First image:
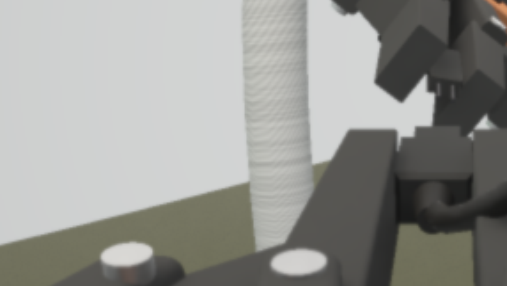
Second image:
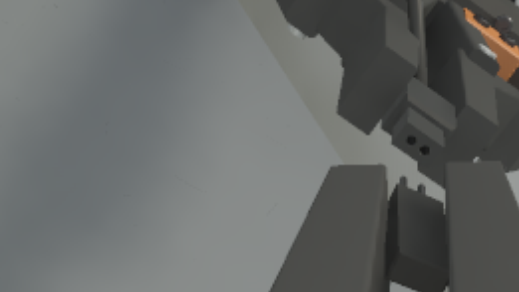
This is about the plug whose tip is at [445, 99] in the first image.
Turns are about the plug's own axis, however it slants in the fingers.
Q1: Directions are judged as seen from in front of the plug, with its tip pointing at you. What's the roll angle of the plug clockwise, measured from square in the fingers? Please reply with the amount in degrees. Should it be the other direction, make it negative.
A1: -27

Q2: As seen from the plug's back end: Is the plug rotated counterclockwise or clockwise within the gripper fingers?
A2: clockwise

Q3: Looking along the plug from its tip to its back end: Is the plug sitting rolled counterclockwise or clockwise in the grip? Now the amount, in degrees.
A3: counterclockwise, 27°

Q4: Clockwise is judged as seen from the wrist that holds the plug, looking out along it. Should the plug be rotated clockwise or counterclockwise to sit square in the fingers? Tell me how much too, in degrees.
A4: counterclockwise, 27°
